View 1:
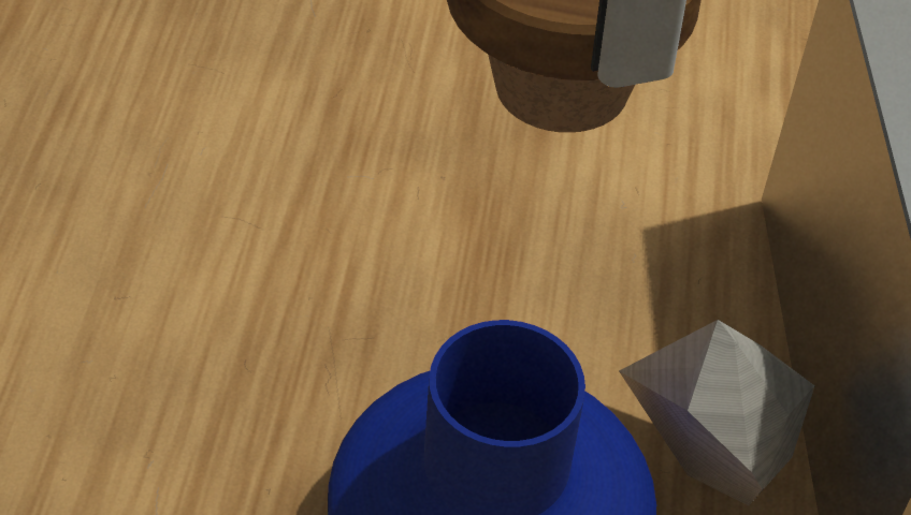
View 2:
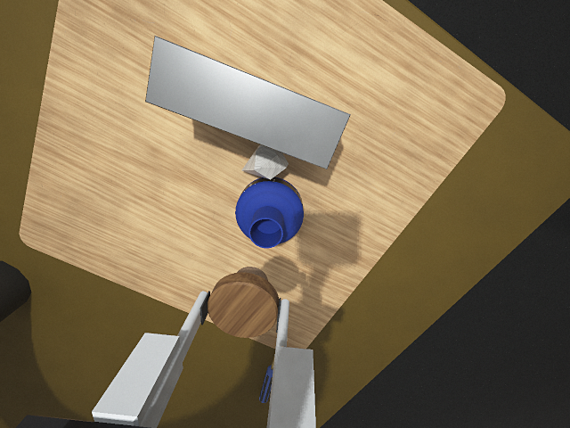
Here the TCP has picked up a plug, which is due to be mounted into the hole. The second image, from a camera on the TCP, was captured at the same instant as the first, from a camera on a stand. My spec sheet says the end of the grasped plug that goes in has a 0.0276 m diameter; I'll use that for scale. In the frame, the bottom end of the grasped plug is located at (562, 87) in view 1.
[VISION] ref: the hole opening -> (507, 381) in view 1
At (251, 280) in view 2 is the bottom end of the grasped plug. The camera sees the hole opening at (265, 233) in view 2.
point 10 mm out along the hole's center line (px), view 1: (511, 350)
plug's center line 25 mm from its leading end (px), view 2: (243, 308)
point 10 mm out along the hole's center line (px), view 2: (264, 238)
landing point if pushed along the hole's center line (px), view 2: (262, 228)
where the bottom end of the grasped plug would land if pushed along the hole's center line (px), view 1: (523, 364)
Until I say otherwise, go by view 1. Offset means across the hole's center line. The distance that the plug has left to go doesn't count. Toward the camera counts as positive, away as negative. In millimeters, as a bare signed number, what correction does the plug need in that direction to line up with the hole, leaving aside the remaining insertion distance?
4.6
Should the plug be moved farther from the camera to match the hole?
No
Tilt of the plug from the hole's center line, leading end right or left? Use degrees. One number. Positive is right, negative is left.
1
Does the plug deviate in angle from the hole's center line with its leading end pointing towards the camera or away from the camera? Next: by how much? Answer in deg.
towards, 2°
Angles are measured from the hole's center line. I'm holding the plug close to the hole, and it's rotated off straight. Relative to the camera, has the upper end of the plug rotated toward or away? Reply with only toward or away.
away
